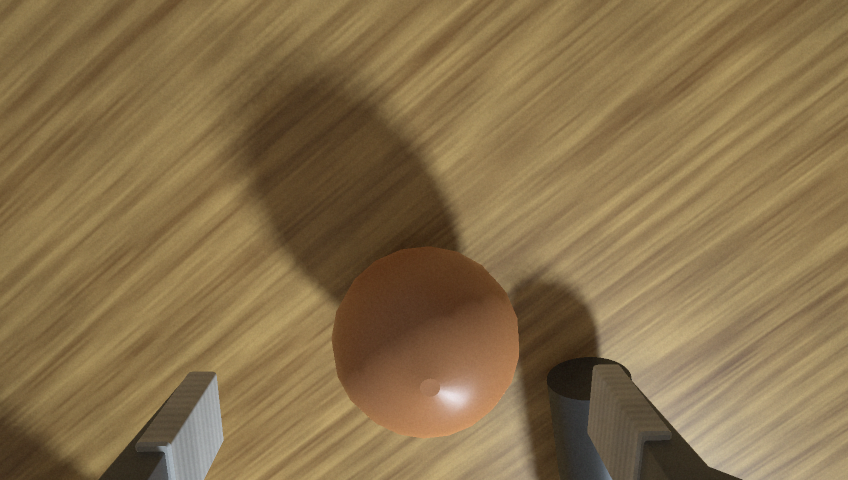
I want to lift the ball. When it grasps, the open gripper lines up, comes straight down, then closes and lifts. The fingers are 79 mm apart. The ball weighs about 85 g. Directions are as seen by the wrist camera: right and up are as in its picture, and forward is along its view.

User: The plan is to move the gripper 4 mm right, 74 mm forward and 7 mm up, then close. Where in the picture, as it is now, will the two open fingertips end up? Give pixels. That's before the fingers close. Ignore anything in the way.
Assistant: (309, 321) and (537, 318)

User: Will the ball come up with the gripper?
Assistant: Yes.
